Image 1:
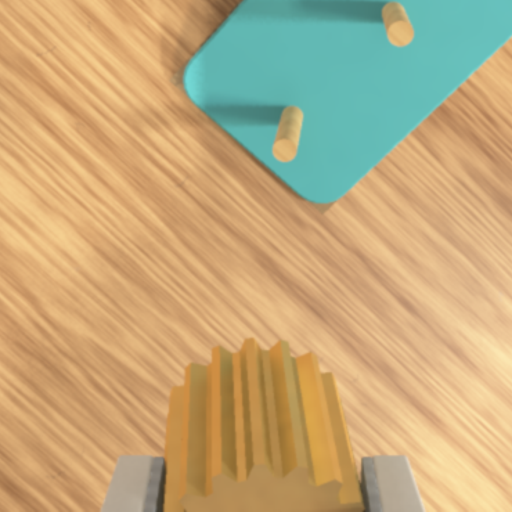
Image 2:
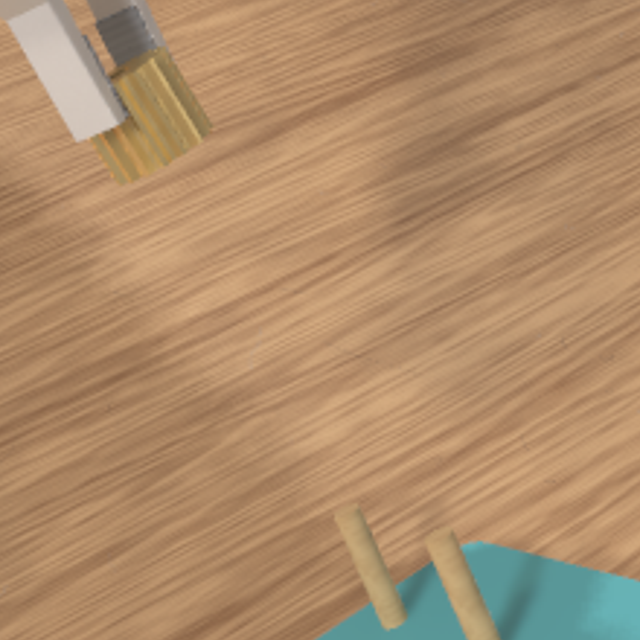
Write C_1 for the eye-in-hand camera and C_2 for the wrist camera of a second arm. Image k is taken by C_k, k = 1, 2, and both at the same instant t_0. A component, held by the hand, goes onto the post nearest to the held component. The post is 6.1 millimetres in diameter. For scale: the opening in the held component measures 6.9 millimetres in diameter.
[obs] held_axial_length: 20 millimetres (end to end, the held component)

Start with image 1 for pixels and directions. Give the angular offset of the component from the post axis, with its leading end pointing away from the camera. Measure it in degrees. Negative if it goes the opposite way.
-1
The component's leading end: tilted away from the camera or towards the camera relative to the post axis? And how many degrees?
Towards, 1 deg
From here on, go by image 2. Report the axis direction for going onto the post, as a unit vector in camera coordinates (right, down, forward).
[0.39, 0.91, 0.12]
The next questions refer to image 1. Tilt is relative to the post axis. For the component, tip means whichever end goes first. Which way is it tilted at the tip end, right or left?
left
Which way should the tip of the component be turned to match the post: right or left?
Right
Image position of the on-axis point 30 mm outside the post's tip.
(273, 201)
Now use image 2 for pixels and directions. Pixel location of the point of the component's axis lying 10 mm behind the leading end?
(140, 115)
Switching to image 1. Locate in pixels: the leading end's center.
(254, 408)
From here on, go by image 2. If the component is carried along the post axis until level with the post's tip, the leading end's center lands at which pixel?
(328, 521)
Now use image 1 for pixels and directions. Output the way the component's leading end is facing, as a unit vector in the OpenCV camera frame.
[-0.07, -0.35, 0.94]
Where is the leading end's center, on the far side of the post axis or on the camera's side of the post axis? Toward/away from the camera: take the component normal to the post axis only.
Far side
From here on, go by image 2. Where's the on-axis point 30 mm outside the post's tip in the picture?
(292, 389)
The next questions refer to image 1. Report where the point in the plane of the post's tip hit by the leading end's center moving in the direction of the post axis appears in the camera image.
(296, 163)
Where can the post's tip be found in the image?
(284, 150)
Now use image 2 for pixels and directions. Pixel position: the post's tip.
(346, 510)
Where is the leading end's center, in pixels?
(165, 154)
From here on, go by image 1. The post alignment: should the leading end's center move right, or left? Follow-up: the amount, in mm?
Left, 4 mm
